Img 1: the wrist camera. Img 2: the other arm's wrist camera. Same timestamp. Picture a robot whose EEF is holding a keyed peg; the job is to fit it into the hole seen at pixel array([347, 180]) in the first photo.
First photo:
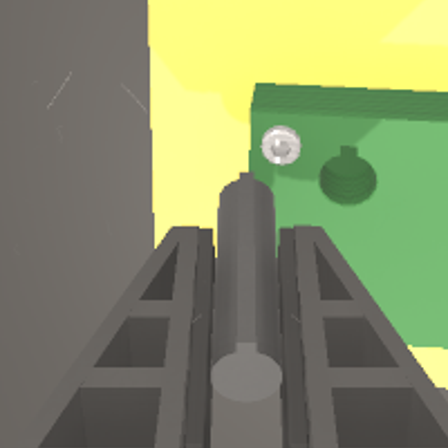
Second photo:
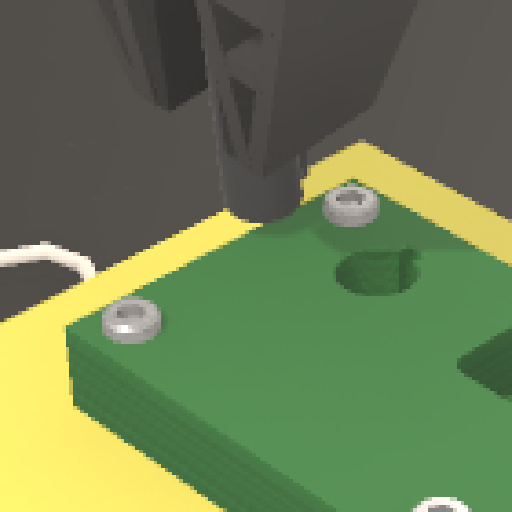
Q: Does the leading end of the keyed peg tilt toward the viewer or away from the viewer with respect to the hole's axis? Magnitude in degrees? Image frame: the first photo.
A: toward, 8°

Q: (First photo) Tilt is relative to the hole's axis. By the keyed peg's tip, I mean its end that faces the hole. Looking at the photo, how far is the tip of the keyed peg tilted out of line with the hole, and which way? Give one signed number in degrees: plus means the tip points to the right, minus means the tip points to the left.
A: -6°

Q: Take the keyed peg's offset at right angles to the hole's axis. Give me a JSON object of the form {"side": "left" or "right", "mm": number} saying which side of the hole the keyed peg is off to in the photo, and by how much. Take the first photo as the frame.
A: {"side": "left", "mm": 17.0}

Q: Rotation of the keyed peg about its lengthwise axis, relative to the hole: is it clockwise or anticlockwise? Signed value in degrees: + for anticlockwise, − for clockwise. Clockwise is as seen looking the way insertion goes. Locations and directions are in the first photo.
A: 0

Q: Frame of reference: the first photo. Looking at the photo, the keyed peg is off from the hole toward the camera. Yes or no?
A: No

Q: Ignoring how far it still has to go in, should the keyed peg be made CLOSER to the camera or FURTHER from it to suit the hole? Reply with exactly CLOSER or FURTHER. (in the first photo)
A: CLOSER
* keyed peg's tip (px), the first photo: [246, 200]
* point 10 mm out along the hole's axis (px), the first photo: [348, 215]
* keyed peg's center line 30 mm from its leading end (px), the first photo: [246, 353]
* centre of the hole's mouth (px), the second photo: [376, 271]
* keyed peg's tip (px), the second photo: [263, 196]
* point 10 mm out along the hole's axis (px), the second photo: [375, 199]
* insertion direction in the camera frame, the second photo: [0.00, 0.78, 0.62]
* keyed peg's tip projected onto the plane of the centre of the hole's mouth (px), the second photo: [264, 223]
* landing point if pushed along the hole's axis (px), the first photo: [248, 188]

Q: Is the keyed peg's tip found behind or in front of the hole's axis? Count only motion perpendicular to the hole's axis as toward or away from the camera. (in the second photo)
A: behind

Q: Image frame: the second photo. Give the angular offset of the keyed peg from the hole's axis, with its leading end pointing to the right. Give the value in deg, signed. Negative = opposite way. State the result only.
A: 2
